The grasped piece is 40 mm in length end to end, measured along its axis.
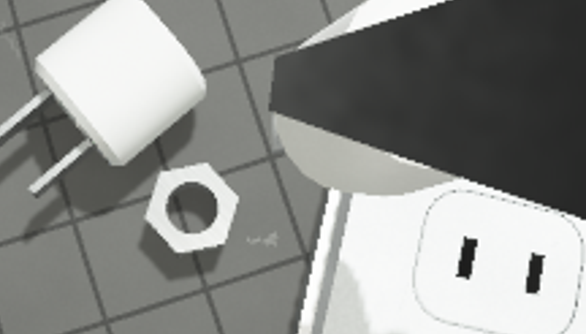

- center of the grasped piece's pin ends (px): (316, 137)
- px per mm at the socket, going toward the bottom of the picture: 5.5
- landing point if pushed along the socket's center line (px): (295, 182)
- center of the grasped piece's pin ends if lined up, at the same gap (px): (554, 234)
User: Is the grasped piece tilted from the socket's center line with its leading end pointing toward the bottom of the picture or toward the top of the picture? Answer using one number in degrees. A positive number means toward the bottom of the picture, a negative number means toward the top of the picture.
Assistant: -4
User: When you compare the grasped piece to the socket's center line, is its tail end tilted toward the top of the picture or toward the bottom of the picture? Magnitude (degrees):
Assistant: 4 degrees down
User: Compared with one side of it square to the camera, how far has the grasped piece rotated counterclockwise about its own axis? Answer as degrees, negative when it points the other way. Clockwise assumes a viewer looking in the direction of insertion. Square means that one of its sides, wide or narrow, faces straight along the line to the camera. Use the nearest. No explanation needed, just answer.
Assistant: -29
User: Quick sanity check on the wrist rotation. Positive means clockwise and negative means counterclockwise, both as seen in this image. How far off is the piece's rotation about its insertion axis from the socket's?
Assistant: -13°
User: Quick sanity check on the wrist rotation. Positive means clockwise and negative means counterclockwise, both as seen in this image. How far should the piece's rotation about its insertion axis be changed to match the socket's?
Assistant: 13°
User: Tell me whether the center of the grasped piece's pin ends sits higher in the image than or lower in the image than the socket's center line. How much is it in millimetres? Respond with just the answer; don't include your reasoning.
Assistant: 13.4 mm higher
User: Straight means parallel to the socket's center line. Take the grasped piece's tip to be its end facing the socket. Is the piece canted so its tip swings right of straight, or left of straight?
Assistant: Left
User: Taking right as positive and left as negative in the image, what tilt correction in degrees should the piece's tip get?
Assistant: 16°
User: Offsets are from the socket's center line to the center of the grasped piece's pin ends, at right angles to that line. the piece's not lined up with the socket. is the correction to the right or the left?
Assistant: to the right
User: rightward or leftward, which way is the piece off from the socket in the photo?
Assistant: leftward
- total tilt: 17 degrees
